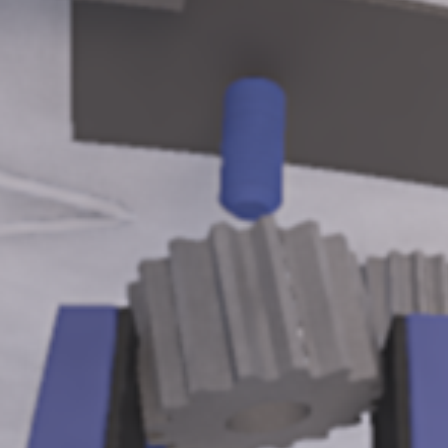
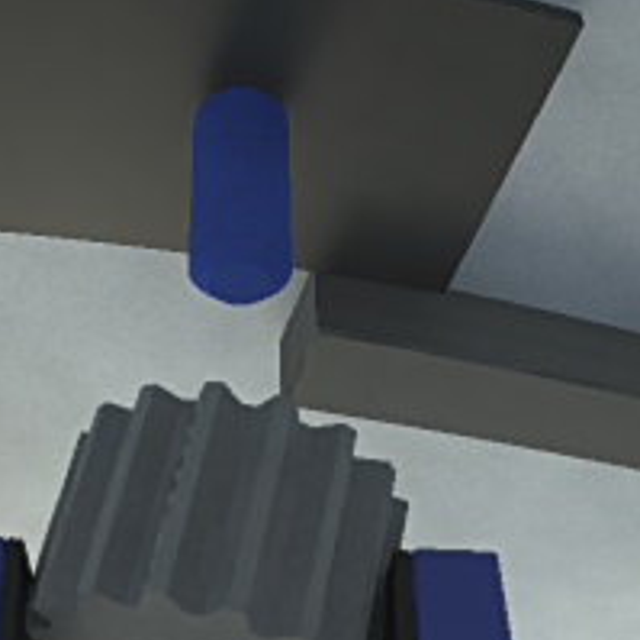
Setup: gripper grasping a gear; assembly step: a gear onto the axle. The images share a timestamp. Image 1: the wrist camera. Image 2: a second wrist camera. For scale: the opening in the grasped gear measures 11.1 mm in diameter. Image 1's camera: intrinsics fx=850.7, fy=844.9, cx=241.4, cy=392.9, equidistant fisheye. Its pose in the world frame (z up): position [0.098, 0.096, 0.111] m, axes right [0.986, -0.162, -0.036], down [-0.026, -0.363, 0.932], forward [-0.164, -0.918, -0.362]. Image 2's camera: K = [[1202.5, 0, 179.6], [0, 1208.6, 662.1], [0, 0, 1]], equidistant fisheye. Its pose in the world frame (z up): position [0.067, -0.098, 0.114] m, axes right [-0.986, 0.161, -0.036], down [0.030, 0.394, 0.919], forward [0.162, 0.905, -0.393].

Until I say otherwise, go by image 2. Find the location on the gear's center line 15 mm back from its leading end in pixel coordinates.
(204, 628)
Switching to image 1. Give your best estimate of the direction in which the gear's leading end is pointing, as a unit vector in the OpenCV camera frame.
[-0.16, -0.92, 0.35]
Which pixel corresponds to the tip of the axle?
(250, 211)
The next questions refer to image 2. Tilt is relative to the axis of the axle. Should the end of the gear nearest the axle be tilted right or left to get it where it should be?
left
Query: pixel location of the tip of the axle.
(239, 285)
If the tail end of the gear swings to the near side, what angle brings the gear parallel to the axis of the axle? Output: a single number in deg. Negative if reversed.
-0.7
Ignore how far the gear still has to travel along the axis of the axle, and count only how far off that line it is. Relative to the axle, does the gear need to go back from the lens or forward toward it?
Forward toward the lens, 8.8 mm.
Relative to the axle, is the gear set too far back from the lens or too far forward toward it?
Too far back from the lens, 8.8 mm.
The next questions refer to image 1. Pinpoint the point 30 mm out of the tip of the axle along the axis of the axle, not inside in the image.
(243, 392)
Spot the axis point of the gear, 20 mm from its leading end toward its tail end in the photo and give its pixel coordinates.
(268, 417)
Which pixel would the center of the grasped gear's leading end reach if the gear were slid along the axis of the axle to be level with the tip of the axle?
(246, 178)
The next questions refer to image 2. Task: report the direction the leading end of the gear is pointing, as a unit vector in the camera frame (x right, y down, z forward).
[0.23, -0.89, 0.39]
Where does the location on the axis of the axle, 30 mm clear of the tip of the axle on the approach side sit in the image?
(235, 565)
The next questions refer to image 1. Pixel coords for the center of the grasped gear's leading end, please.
(242, 280)
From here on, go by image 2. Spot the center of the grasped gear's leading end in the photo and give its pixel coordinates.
(240, 486)
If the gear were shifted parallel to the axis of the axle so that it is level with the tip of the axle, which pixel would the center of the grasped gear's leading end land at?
(242, 342)
